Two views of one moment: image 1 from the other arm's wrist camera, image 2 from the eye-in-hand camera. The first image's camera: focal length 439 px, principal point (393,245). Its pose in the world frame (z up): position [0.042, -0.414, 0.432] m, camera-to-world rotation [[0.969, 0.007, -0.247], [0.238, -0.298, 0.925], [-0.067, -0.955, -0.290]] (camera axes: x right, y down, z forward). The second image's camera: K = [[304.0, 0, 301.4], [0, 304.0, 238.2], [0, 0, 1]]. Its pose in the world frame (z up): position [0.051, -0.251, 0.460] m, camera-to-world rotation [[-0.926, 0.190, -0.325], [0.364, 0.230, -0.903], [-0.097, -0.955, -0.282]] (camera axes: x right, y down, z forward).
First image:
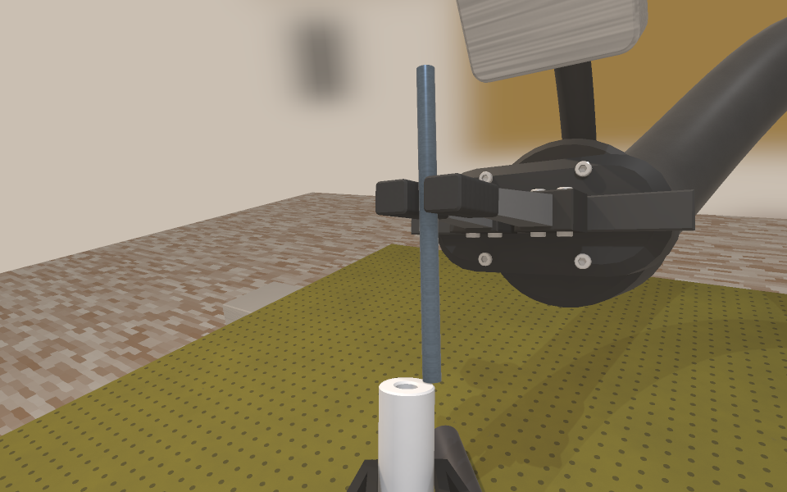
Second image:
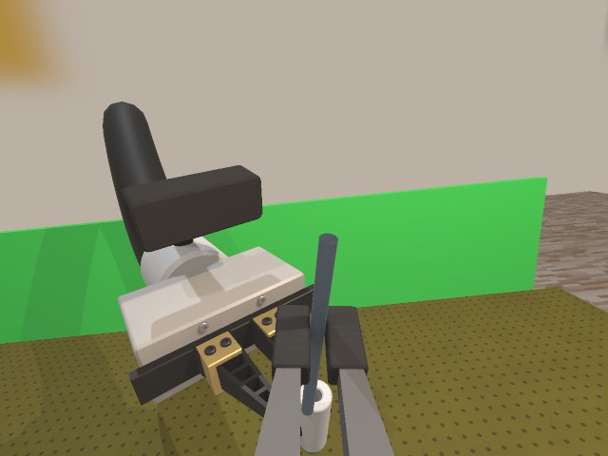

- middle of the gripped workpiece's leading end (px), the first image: (431,380)
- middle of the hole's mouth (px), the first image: (406,385)
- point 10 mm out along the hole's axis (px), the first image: (407,338)
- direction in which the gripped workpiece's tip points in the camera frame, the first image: [0.02, 1.00, -0.03]
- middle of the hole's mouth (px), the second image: (315,394)
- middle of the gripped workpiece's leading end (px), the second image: (307,409)
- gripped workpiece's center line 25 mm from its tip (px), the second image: (312,365)
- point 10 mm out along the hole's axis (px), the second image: (316,377)
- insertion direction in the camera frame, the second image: [-0.02, 0.84, 0.55]
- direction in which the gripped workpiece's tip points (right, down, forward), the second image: [-0.06, 0.84, 0.55]
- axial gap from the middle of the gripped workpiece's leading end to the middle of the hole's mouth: 0.2 mm
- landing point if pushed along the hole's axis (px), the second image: (307,409)
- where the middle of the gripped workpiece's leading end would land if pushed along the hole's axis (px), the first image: (431,381)
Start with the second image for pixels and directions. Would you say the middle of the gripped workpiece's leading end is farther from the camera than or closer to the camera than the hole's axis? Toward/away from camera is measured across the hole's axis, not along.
closer
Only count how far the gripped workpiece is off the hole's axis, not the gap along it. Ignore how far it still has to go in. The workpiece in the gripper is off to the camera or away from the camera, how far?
To the camera, 5.7 mm.
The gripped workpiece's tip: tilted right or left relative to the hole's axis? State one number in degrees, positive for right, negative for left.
-2
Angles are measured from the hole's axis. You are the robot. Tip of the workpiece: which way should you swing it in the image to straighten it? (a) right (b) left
a
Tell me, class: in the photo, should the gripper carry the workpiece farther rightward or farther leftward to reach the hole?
It should carry it farther rightward.
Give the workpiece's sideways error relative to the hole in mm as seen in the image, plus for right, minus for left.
-2.5 mm
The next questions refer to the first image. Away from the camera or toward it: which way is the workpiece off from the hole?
away
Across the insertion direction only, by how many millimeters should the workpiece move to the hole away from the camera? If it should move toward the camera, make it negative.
-3.0 mm
